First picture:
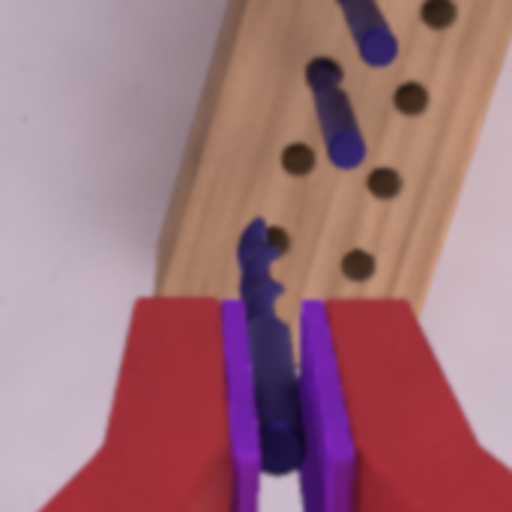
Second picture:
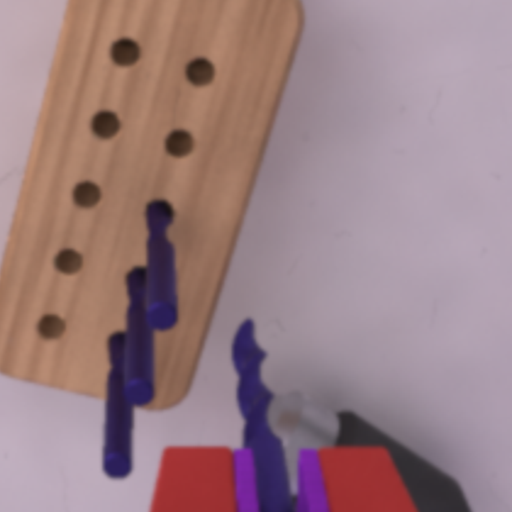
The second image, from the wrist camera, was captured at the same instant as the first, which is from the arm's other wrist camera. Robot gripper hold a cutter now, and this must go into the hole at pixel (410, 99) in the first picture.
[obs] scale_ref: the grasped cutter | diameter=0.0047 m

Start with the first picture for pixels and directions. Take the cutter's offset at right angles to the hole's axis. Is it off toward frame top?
No

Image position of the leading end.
(256, 236)

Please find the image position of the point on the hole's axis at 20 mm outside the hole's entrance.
(427, 132)

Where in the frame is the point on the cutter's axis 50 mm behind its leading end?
(273, 410)

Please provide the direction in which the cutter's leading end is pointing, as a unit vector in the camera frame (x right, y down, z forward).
[0.03, -0.21, 0.98]

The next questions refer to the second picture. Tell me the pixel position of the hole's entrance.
(87, 195)

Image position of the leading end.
(246, 333)

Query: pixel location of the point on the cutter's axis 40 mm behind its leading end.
(268, 486)

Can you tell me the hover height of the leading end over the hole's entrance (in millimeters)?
61.2 mm

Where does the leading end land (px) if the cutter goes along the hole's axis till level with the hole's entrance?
(224, 184)

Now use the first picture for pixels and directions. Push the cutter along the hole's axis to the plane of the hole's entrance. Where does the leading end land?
(244, 110)
